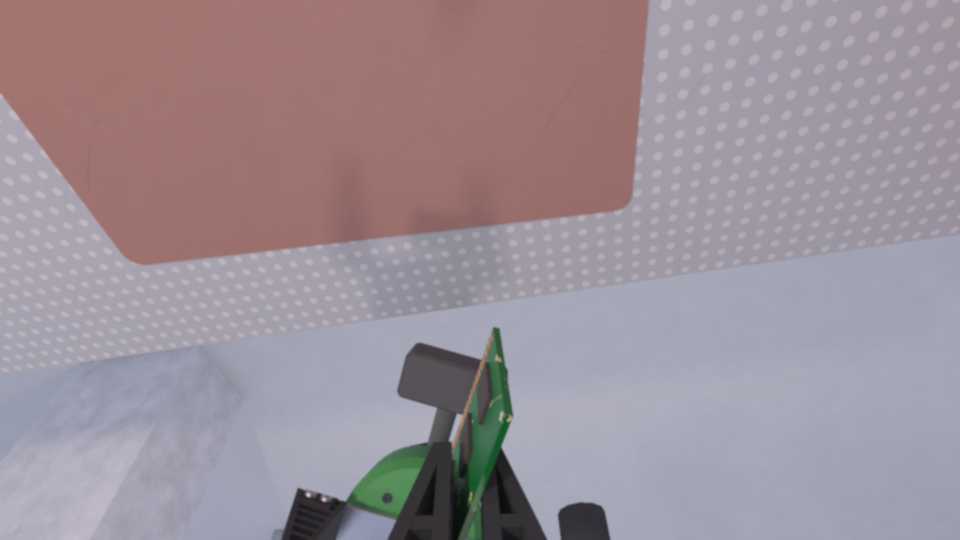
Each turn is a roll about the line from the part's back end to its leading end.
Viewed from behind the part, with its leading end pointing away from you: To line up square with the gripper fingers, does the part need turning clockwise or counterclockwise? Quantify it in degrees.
counterclockwise, 17°
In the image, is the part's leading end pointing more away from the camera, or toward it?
away
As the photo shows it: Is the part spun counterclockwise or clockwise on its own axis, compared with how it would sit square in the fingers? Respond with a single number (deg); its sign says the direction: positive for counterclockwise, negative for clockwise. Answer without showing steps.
-17
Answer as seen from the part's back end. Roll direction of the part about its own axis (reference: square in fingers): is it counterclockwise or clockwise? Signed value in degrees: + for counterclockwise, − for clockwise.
-17
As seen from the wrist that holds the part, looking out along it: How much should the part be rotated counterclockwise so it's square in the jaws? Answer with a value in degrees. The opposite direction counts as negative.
17
